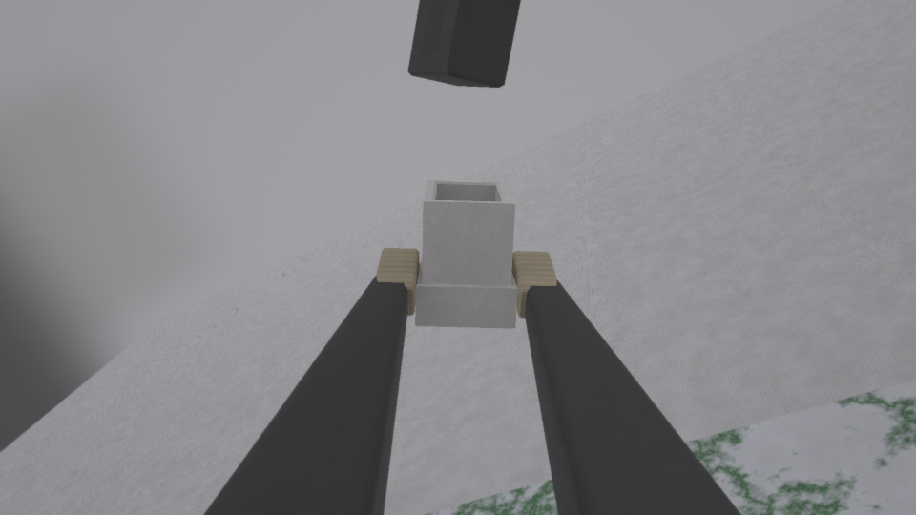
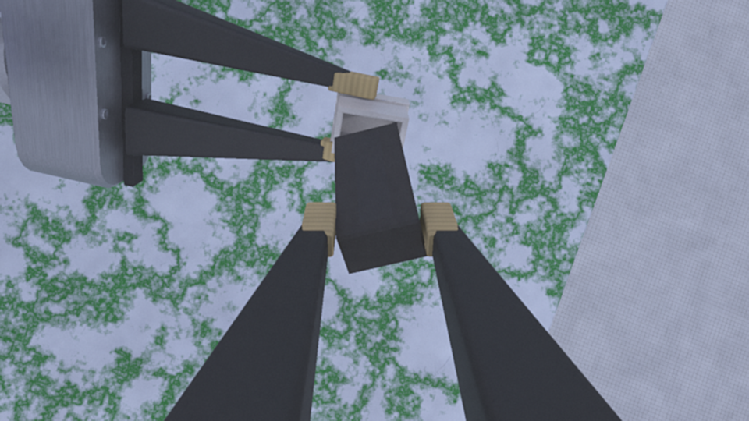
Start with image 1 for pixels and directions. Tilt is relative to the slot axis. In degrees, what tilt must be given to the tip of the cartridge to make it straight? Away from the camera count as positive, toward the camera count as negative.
+5°
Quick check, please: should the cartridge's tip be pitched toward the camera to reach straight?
No
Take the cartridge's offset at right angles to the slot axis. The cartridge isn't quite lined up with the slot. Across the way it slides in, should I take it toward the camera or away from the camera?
away
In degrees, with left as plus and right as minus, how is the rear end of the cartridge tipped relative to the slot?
-9°
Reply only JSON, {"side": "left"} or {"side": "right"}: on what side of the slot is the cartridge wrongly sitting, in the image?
{"side": "left"}
